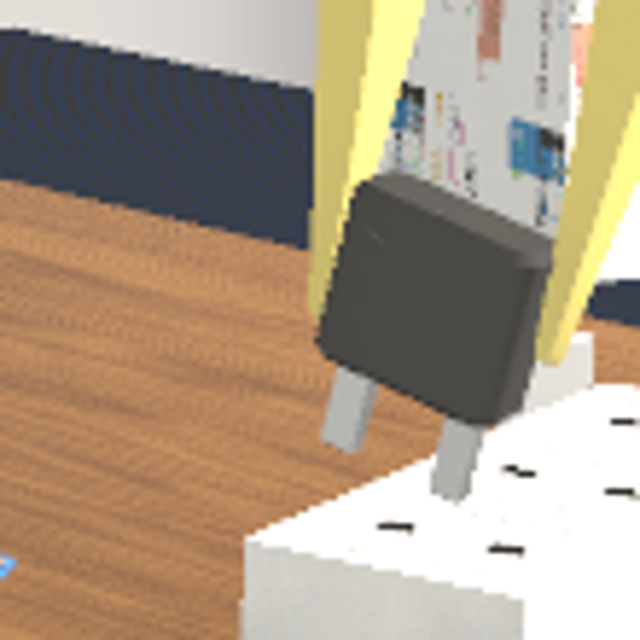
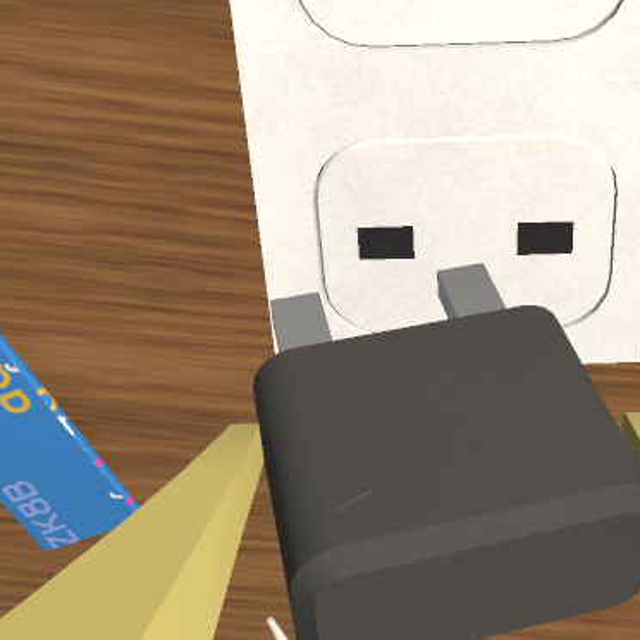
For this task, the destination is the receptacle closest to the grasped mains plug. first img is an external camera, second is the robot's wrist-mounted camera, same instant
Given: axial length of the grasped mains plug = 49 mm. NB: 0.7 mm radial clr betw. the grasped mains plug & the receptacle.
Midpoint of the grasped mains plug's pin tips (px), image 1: (393, 471)
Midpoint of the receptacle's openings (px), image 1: (452, 538)
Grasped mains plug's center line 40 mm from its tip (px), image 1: (449, 259)
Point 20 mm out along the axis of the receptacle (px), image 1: (456, 426)
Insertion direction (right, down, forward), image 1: [-0.08, 0.92, 0.39]
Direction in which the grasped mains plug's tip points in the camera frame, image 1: [-0.30, 0.83, 0.47]
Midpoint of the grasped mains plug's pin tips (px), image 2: (378, 291)
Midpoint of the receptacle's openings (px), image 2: (465, 240)
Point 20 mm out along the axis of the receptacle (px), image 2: (471, 333)
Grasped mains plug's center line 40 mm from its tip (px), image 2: (462, 523)
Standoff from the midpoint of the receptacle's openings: 10 mm
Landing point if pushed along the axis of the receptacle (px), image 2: (380, 246)
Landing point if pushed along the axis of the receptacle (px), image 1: (391, 526)
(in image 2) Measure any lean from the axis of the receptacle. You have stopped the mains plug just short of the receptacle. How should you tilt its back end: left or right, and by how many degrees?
Left, 14°
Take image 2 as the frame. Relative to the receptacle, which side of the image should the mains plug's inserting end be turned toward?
Right
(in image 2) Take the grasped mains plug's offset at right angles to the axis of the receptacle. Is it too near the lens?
No
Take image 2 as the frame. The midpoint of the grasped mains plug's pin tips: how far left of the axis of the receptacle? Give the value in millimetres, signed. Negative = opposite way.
+12
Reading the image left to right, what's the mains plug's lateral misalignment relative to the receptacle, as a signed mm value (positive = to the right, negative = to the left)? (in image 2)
-12 mm
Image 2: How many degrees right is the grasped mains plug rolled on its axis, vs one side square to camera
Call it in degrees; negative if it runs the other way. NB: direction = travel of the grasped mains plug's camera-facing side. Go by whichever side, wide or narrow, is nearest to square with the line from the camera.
+13
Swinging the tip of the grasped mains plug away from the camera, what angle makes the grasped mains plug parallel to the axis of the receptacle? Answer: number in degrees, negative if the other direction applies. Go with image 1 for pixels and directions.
-7
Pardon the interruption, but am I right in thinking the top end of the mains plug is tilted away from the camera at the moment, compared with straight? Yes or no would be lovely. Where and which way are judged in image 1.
No
